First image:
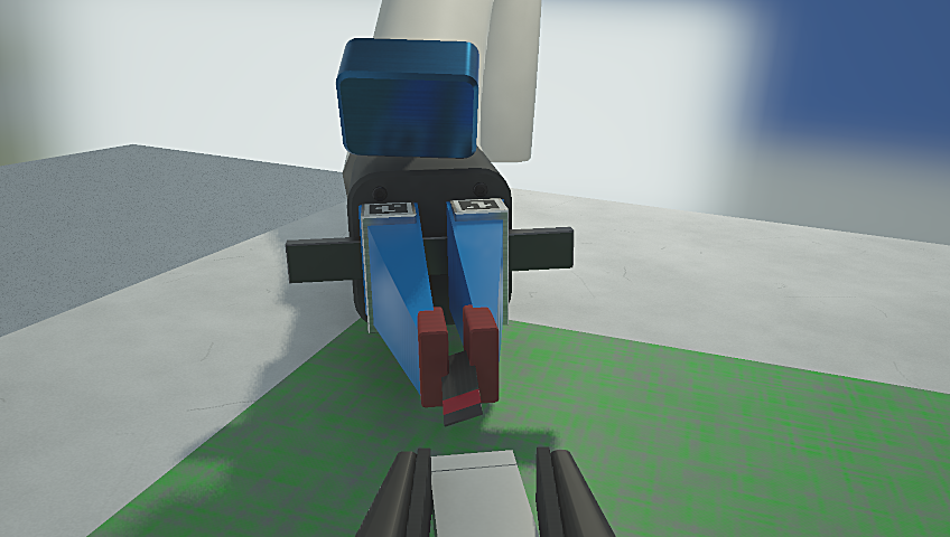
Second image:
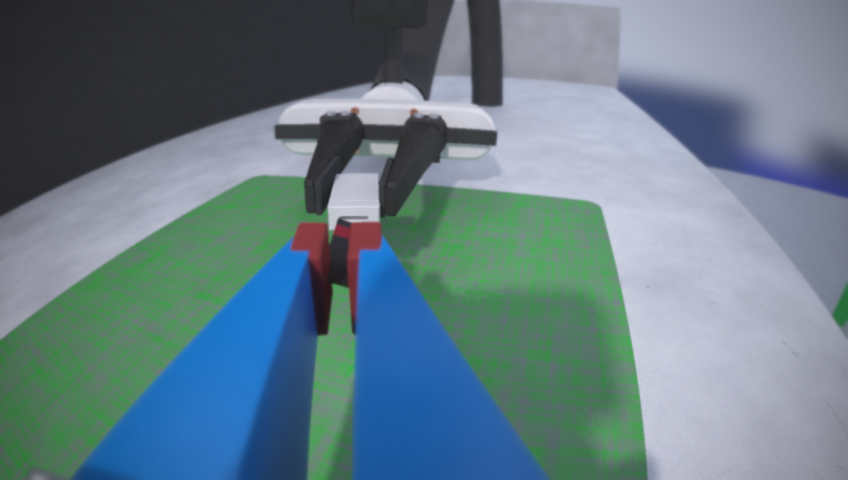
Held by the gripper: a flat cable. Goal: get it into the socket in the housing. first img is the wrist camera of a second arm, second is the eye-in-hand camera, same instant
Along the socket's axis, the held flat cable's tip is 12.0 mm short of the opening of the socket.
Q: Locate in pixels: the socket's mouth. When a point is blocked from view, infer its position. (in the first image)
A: (470, 470)
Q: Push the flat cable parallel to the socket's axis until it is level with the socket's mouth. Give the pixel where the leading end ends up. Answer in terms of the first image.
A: (470, 452)
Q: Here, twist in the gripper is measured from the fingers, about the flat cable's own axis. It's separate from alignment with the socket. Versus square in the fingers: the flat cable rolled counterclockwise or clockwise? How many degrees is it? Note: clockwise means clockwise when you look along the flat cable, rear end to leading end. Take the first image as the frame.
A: 18° clockwise
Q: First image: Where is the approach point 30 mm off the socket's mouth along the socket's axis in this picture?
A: (455, 394)
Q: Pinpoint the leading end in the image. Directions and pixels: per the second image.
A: (351, 223)
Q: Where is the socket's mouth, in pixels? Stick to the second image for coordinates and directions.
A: (353, 218)
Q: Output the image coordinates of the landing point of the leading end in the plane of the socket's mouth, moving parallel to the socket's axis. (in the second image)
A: (353, 206)
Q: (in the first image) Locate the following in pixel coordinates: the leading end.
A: (463, 419)
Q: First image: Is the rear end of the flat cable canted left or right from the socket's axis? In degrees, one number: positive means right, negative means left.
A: 3
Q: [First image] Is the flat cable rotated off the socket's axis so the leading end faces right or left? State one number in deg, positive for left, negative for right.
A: 3
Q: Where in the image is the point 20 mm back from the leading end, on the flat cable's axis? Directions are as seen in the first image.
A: (458, 374)
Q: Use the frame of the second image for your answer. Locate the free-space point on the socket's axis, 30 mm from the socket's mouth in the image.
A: (349, 269)
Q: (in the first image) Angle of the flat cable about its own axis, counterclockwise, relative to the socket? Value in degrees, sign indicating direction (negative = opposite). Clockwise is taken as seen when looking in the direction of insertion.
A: -18
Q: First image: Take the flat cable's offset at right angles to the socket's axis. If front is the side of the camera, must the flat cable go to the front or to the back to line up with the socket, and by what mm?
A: To the back, 3.9 mm.
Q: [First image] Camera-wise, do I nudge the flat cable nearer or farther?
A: farther
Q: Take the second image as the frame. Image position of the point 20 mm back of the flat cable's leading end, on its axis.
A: (343, 258)
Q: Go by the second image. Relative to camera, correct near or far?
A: Far
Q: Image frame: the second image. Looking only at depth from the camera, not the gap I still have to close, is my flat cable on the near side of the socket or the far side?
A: It's on the near side.
